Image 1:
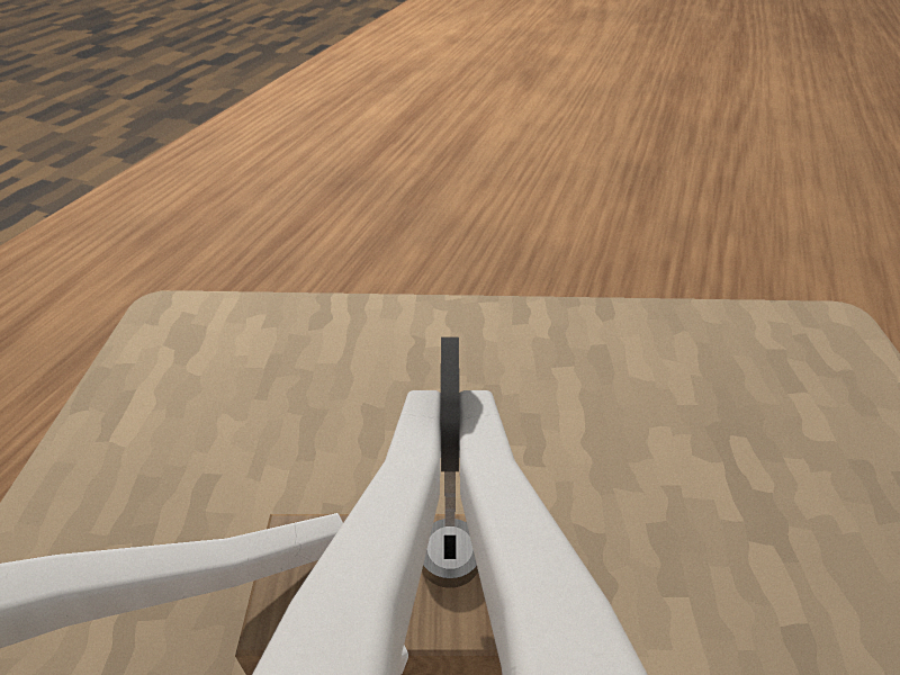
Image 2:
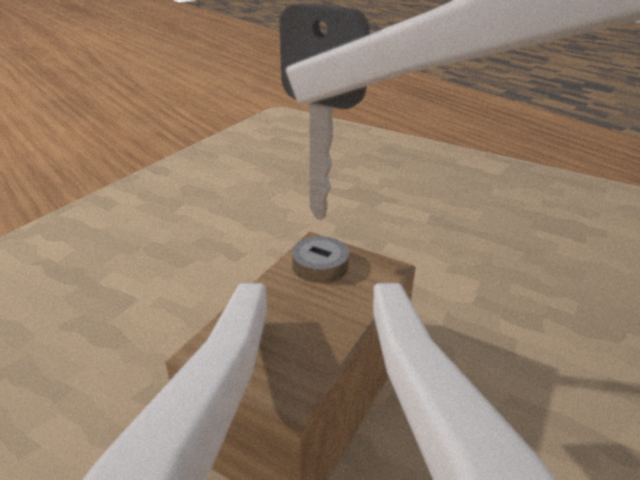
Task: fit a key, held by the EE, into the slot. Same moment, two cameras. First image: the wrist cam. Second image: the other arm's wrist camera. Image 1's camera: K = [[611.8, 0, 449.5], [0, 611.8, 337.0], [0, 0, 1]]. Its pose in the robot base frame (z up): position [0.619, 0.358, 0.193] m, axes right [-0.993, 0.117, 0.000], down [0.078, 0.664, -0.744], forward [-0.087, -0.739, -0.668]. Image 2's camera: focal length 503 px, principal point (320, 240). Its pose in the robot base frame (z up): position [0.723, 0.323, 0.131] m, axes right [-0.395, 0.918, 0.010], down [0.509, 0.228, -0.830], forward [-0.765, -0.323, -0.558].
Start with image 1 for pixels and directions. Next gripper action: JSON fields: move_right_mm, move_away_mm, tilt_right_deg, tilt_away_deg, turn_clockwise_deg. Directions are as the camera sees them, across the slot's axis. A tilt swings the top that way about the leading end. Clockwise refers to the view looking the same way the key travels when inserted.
{"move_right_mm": 0.0, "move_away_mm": 0.1, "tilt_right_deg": 0, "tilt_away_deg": 0, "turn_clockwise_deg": 0}
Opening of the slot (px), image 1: (450, 547)
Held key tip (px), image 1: (450, 522)
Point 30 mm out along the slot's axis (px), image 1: (450, 480)
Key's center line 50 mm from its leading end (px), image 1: (449, 385)
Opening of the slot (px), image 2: (320, 251)
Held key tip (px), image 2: (321, 217)
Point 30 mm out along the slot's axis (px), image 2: (321, 159)
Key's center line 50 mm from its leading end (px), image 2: (323, 32)
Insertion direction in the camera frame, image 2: [-0.01, 0.83, 0.56]
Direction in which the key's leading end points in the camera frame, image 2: [-0.01, 0.83, 0.56]
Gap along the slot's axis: 11.9 mm
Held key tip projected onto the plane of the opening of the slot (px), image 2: (320, 251)
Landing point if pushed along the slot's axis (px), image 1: (450, 547)
